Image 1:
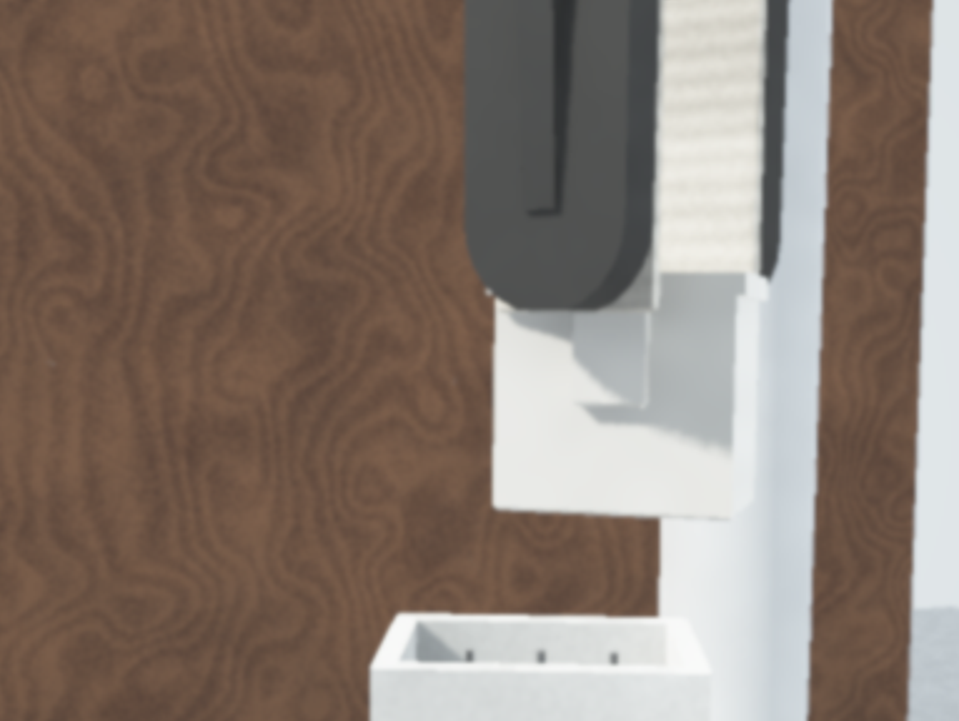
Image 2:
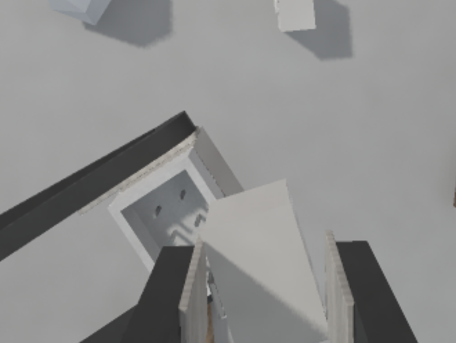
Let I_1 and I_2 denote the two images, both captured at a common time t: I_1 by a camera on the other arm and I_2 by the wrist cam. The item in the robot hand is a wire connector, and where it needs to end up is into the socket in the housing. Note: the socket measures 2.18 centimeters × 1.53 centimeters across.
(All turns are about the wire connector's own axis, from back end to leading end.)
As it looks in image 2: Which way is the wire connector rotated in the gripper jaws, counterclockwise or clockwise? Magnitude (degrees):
counterclockwise, 16°
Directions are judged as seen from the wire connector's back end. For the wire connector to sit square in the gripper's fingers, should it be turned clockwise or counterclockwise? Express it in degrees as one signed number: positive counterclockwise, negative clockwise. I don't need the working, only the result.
-16
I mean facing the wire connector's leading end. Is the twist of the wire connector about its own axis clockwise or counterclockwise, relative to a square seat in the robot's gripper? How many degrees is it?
clockwise, 16°
